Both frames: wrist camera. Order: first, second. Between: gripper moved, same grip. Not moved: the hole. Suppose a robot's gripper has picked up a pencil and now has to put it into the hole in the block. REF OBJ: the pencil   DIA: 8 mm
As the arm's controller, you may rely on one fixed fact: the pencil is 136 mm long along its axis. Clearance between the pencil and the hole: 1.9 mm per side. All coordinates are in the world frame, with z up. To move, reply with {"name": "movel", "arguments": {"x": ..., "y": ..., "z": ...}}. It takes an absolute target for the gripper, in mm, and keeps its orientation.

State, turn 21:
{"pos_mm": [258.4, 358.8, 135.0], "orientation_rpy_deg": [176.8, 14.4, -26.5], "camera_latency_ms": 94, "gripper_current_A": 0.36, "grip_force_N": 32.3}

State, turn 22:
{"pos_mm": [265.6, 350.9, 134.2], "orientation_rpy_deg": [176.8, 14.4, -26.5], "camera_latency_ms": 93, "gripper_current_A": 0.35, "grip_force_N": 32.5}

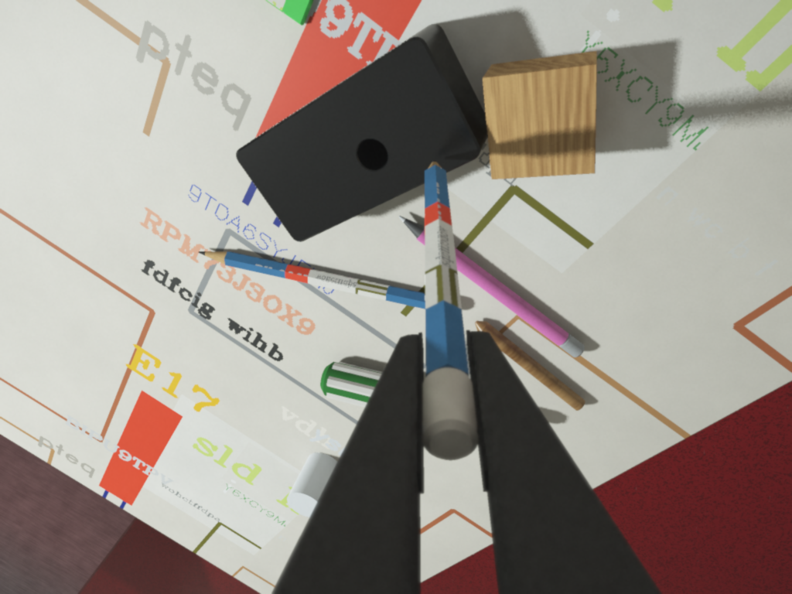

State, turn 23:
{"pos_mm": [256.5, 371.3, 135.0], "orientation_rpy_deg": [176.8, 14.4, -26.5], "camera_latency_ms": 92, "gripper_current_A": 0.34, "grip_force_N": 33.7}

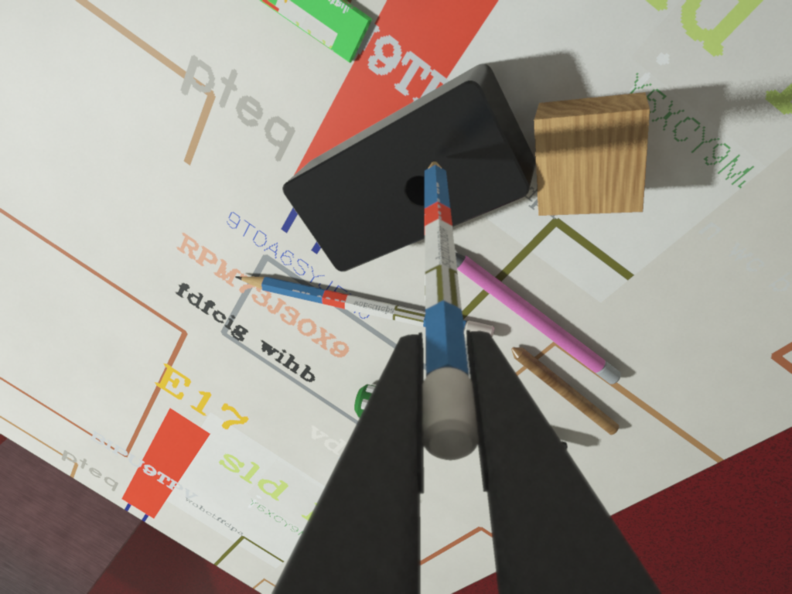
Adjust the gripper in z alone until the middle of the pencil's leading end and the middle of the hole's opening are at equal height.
{"name": "movel", "arguments": {"x": 256.5, "y": 371.3, "z": 131.4}}
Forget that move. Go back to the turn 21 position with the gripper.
{"name": "movel", "arguments": {"x": 258.4, "y": 358.8, "z": 135.0}}
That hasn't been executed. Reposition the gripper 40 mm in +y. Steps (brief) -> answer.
Now at [256.5, 371.3, 135.0]
Move by [0.0, 40.0, 0.0]
x: 256.5 + 0.0 = 256.5
y: 371.3 + 40.0 = 411.3
z: 135.0 + 0.0 = 135.0
Answer: {"name": "movel", "arguments": {"x": 256.5, "y": 411.3, "z": 135.0}}
